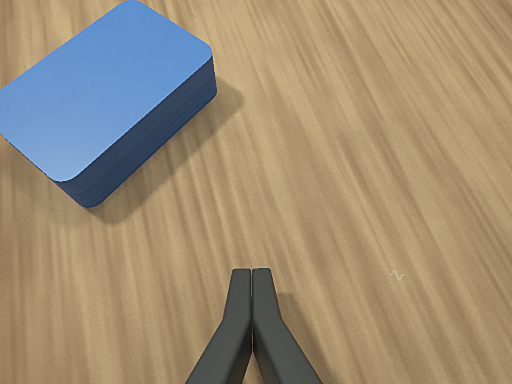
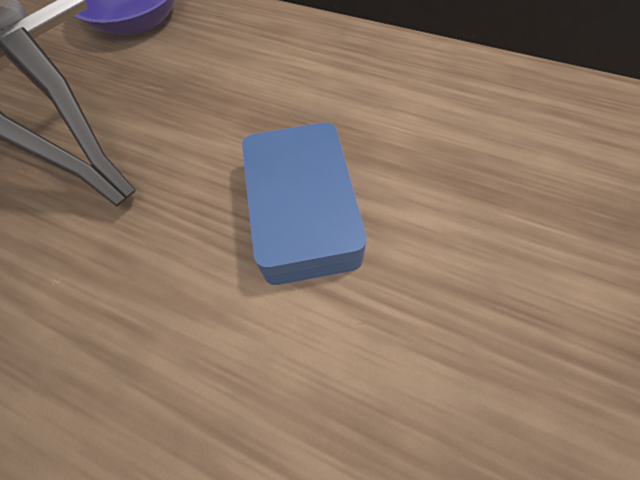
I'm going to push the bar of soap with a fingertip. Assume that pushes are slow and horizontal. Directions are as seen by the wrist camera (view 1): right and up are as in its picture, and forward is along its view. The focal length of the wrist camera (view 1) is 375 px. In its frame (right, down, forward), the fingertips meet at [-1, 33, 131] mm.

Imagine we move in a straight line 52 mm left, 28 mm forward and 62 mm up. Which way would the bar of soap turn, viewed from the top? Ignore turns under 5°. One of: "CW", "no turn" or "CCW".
no turn
